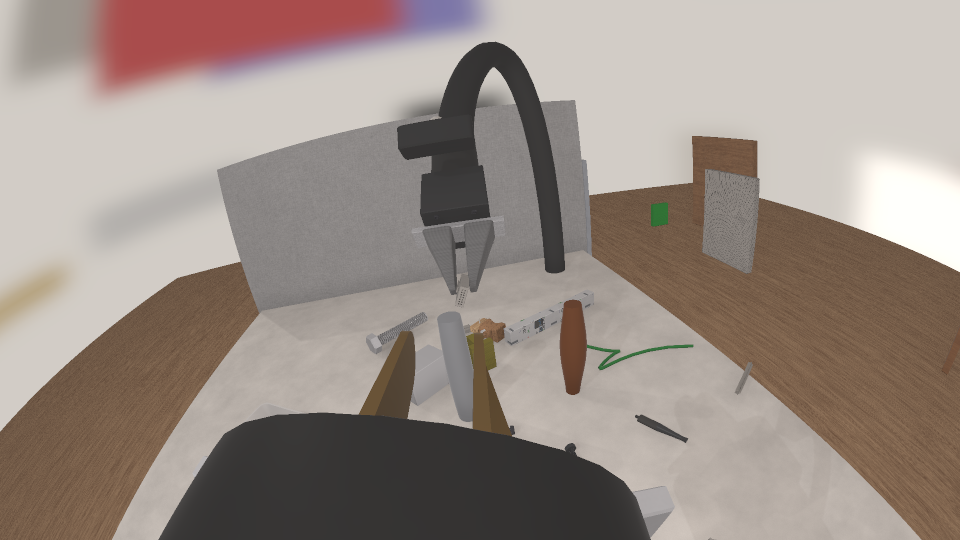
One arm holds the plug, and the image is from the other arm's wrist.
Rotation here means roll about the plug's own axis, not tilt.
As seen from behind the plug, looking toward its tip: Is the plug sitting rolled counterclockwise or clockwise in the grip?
Counterclockwise
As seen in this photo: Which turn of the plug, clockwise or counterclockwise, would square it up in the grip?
Counterclockwise
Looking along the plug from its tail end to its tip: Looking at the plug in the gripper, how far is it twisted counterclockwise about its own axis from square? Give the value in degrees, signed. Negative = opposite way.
23
